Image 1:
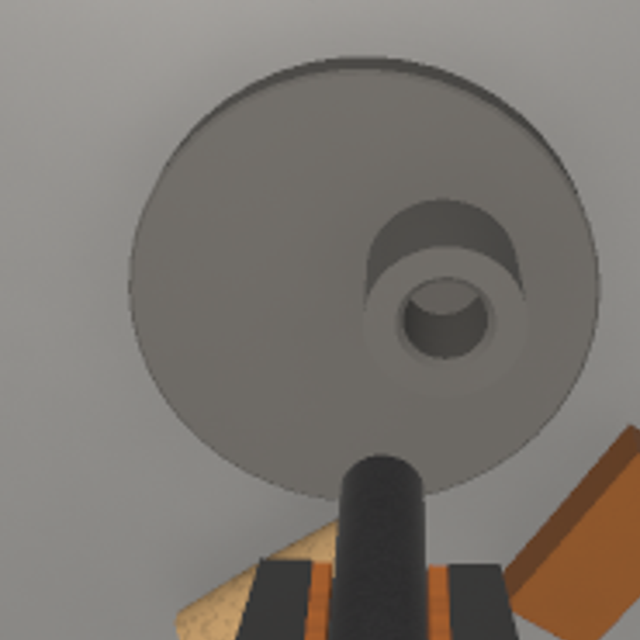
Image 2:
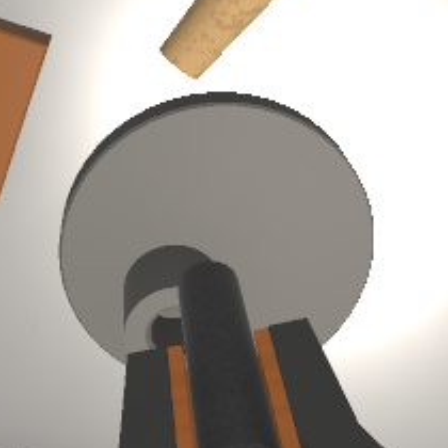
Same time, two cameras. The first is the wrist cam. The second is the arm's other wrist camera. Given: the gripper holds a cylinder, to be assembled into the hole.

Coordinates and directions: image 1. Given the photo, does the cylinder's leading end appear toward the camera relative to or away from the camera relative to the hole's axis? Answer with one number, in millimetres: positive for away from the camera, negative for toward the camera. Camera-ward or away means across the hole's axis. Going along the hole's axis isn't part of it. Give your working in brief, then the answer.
Image 1: tip at (382, 487), hole at (445, 323)
Image 2: tip at (207, 283), hole at (178, 334)
Let g be the gap along the axis, d the offset away from image 1's camera, and s the offset to the right in image 1
s ≈ -9.5 mm
In image 1 it looks 22.7 mm out along the axis: 0.42 g + 0.91 d + 0.05 s = 22.7
In image 2 it looks -9.2 mm out along the axis: 0.54 g - 0.84 d + 0.12 s = -9.2
Solving: g = 14.4 mm, d = 18.8 mm
=> 18.8
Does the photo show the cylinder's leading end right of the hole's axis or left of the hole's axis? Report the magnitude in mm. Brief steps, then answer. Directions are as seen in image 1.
Tip at (382, 487), hole at (445, 323)
Gap along the axis ≈ 14.5 mm
Pushed straight in, it lands at (383, 437)
Its miss has a component of 63.8 px left
Scale that way ≈ 6.72 px/mm
Offset = 63.8 / 6.72 = 9.5 mm
=> 9.5 mm left
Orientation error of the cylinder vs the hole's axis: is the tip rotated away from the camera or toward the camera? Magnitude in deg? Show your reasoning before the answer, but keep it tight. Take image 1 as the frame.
Tip at (382, 487)
30 mm back along its center line: (379, 603)
If it were straight, that would be at (379, 612)
The difference has a component of 8.3 px toward the camera
At about 6.46 px/mm, that's 8.3 / 6.46 = 1.3 mm
Its tail end leans asin(1.3 / 30) = 2° that way, so its tip points away from the camera
=> 2° away
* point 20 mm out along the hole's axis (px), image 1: (450, 386)
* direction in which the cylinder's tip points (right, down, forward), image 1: [0.02, -0.46, 0.89]
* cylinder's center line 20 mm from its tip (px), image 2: (218, 342)
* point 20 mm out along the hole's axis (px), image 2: (184, 387)
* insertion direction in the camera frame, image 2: [0.01, -0.41, 0.91]
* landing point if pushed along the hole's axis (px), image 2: (201, 250)
